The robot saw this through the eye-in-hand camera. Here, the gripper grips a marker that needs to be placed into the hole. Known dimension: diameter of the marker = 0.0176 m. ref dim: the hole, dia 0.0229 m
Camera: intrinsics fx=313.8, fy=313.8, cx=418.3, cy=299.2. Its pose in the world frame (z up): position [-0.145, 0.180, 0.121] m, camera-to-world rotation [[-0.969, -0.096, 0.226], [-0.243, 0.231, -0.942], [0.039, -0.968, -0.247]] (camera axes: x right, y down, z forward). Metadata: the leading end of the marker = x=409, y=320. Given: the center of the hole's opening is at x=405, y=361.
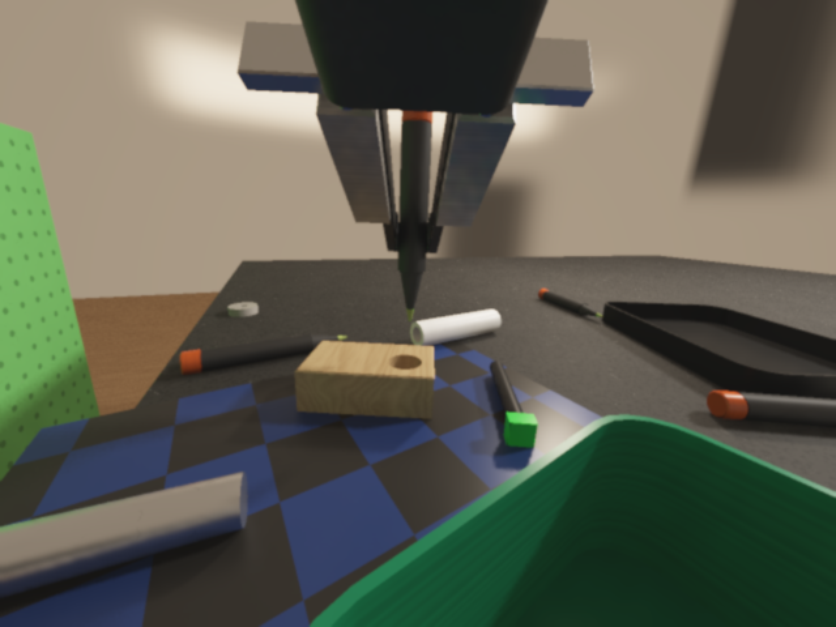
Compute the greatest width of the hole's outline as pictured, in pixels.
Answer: 34 px

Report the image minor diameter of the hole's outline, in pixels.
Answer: 15 px

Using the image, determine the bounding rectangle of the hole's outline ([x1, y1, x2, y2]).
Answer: [387, 354, 421, 369]

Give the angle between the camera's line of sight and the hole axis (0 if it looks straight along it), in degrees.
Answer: 64°

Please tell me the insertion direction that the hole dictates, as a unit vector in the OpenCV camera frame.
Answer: [-0.04, 0.97, 0.25]

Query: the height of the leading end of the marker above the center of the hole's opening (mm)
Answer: 28.8 mm

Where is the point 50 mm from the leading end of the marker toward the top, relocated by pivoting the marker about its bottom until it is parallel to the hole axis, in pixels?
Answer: x=412, y=242

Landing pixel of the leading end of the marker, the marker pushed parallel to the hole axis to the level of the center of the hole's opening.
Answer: x=408, y=361

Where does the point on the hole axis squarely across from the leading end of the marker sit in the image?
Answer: x=406, y=320

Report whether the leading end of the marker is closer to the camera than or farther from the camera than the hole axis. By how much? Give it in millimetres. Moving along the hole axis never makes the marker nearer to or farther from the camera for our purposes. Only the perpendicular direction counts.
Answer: farther, 0.5 mm

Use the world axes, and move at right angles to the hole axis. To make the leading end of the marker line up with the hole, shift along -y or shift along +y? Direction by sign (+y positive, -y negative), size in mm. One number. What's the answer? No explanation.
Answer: 1.1

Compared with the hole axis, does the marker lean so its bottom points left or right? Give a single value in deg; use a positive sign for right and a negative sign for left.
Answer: 0

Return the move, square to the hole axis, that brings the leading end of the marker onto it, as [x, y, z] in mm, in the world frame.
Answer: [2.1, 1.1, 0.0]

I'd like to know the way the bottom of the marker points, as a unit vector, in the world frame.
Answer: [0.00, 0.00, -1.00]

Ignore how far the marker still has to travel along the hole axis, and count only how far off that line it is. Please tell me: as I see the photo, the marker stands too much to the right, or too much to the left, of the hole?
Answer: Too much to the right

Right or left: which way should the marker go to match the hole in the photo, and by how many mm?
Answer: Left, 2.3 mm

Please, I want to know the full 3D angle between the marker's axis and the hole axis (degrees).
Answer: 0°
